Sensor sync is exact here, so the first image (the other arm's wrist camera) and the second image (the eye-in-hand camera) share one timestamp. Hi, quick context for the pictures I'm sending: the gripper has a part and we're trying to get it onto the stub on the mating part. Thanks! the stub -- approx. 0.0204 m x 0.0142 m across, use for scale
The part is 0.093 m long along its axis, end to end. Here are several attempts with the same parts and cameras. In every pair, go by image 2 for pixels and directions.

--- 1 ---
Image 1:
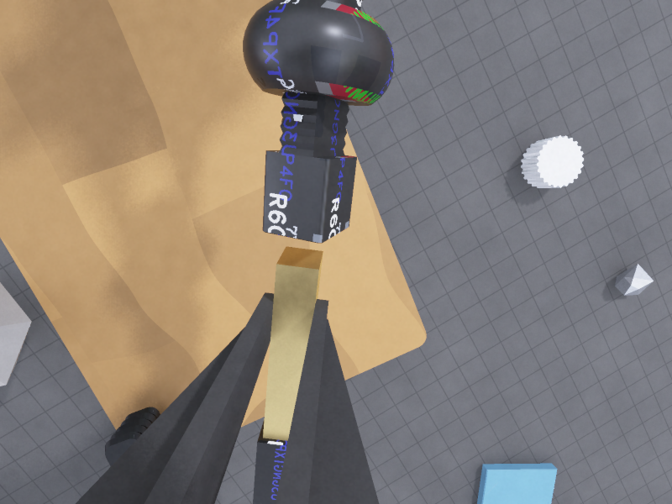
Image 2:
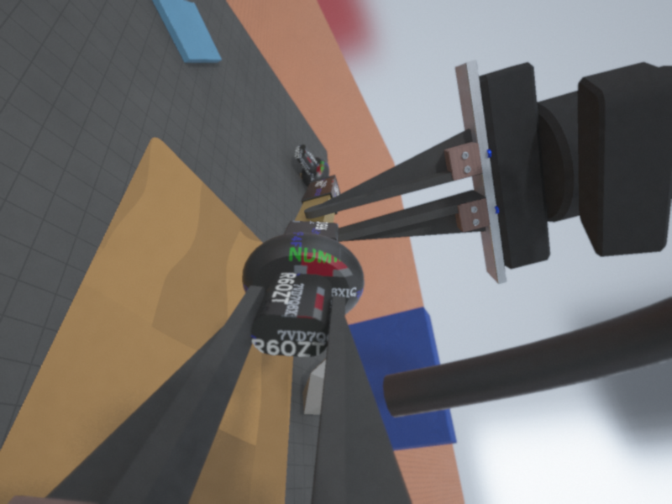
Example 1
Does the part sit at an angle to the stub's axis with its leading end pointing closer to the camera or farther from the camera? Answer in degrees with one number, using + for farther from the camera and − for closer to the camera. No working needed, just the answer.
-1

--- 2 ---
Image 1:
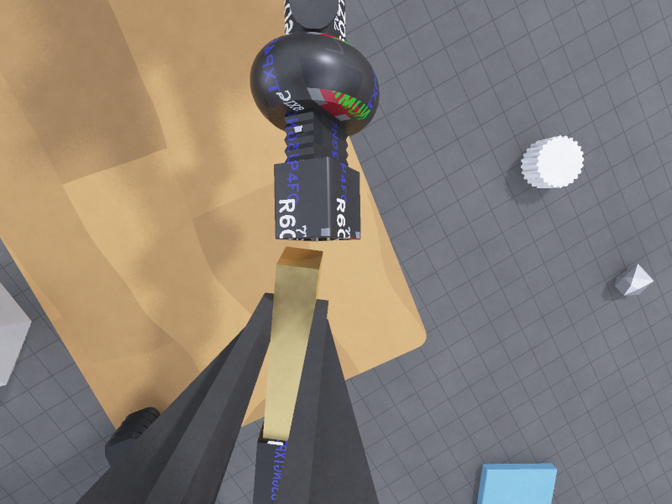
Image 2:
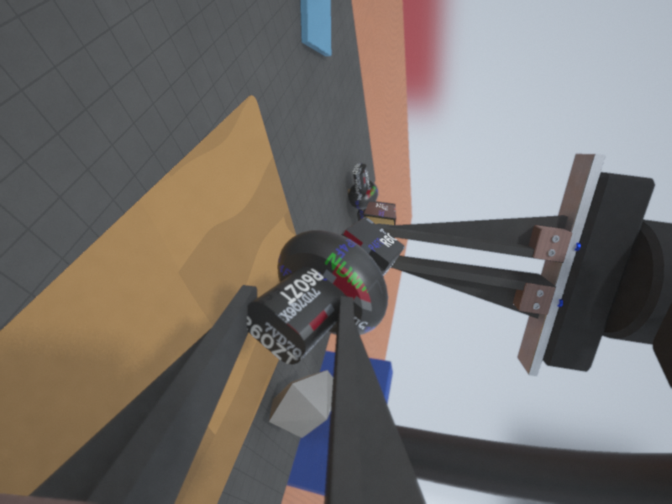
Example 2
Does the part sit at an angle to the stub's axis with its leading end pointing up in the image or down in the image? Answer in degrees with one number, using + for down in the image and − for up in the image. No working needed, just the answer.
-6

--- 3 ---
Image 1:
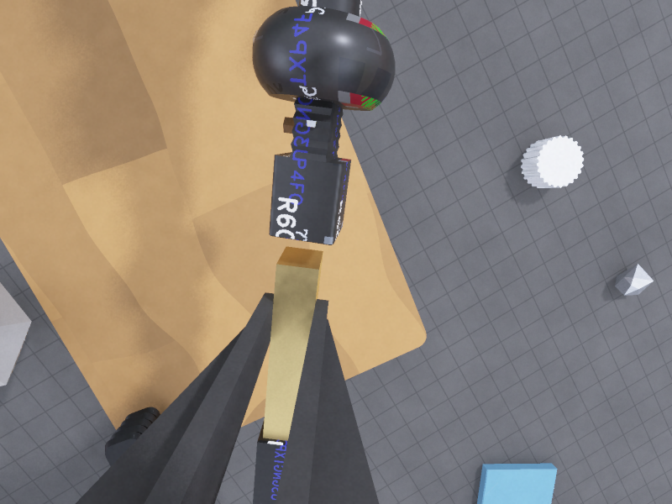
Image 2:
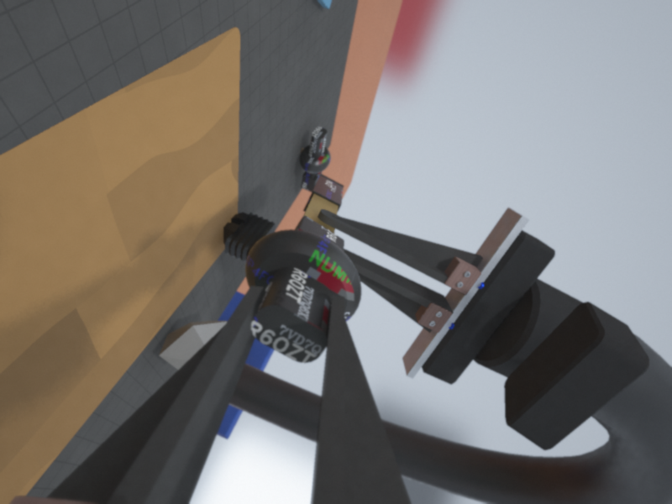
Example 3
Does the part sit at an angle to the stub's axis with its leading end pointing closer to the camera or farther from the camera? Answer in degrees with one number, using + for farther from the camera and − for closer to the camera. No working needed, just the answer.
0

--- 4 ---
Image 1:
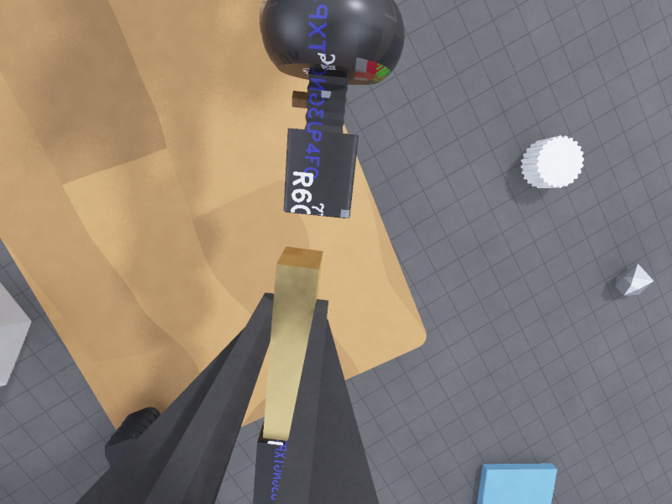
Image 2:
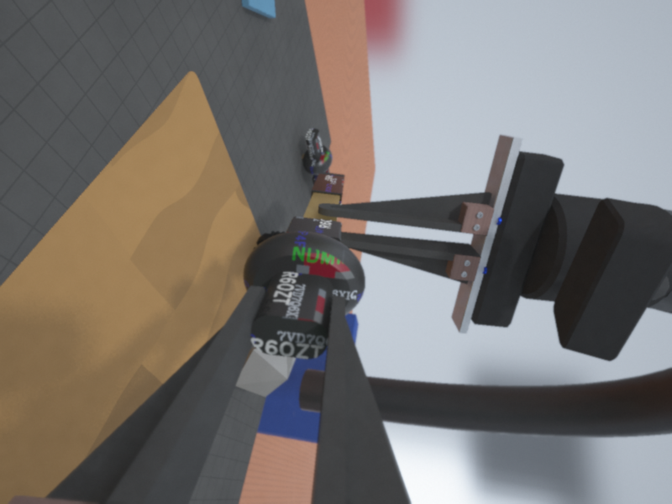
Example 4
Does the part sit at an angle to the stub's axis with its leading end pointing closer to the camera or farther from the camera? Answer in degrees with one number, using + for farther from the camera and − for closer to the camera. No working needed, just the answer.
-2

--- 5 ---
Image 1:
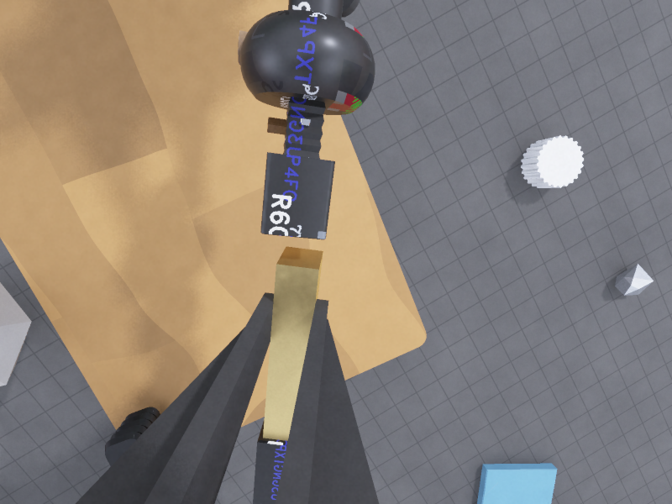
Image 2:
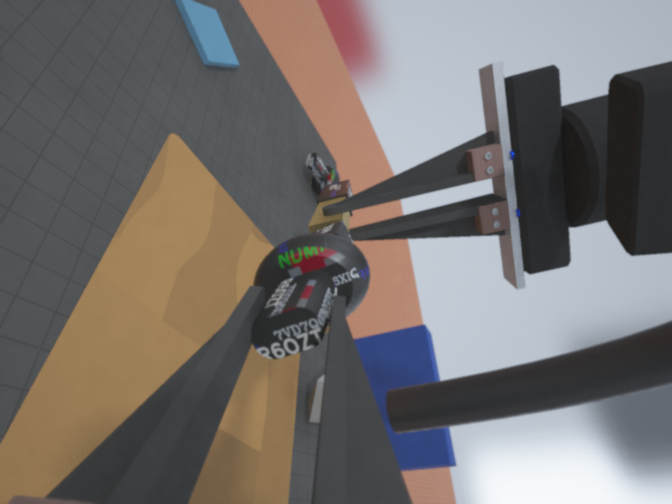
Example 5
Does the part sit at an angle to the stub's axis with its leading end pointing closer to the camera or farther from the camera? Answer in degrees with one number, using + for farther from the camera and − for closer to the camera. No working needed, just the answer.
-2
